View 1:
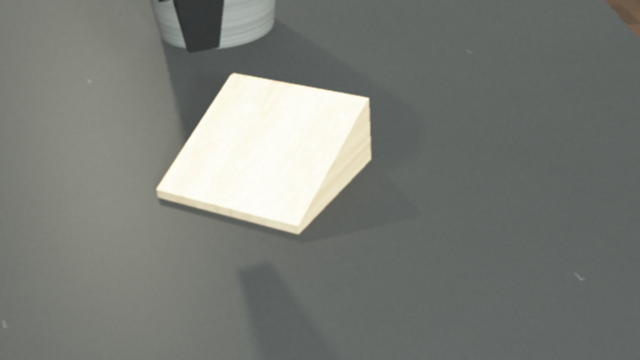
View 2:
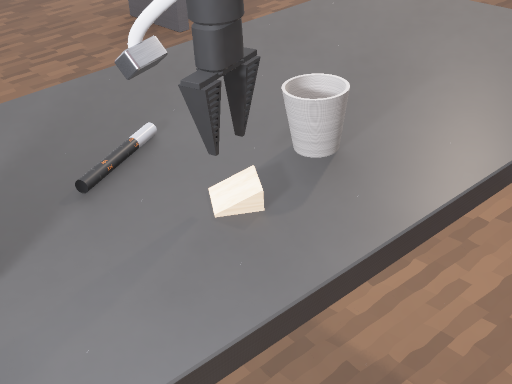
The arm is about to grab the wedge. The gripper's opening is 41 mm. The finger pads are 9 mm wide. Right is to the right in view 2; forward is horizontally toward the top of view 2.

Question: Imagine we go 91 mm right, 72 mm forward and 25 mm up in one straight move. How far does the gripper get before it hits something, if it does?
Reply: About 64 mm
